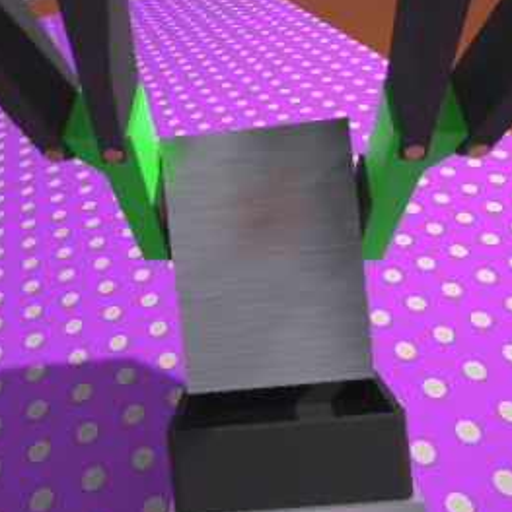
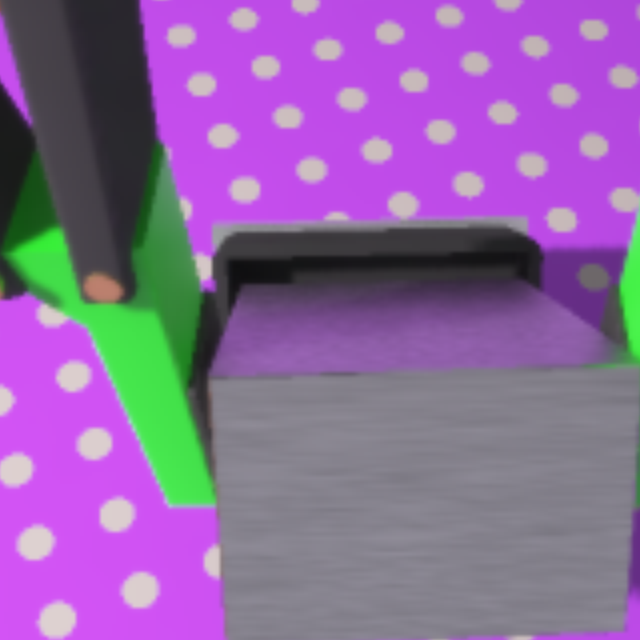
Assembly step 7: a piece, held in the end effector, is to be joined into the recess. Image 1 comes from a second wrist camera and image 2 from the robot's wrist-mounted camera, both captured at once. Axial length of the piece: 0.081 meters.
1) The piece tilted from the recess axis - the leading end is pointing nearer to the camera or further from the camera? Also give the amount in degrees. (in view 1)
0 degrees
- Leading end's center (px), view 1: [278, 366]
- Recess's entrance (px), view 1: [280, 392]
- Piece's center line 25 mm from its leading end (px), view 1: [270, 296]
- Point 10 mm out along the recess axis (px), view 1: [277, 364]
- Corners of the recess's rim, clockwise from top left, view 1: [196, 377], [361, 362], [395, 412], [175, 430]
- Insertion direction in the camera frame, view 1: [0.11, 0.99, 0.02]
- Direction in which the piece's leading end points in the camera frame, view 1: [0.11, 0.99, 0.02]
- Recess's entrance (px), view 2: [380, 363]
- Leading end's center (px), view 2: [383, 374]
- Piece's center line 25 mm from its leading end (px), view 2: [393, 404]
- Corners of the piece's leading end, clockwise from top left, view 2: [243, 284], [519, 277], [514, 457], [252, 466]
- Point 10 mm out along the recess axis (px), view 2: [383, 373]
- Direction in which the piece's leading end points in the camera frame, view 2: [-0.05, -0.30, 0.95]
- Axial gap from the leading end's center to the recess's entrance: 9.0 mm
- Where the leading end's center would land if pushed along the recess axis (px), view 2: [380, 364]
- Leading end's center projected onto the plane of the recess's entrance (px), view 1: [280, 391]
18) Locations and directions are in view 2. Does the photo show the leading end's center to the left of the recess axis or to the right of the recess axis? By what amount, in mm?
0.0 mm
